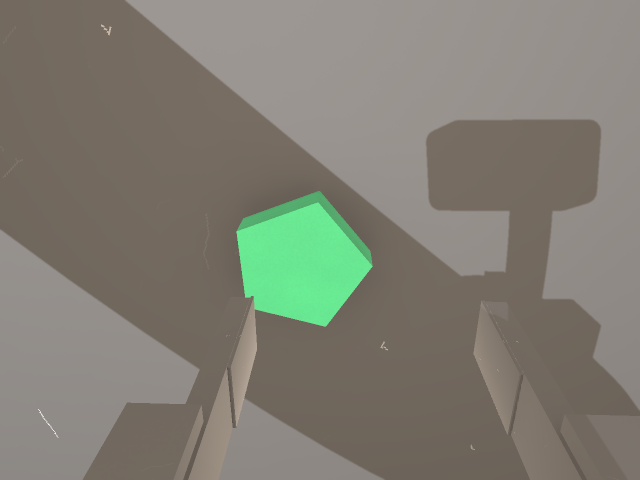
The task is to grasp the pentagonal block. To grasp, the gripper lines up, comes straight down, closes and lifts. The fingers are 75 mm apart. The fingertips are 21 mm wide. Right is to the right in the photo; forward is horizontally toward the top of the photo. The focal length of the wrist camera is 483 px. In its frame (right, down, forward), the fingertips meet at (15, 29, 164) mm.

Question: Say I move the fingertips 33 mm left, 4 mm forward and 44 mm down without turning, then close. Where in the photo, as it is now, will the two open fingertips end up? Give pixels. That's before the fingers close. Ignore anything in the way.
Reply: (195, 256) and (372, 259)

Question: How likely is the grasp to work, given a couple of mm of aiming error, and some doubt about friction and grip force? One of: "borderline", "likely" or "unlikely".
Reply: borderline
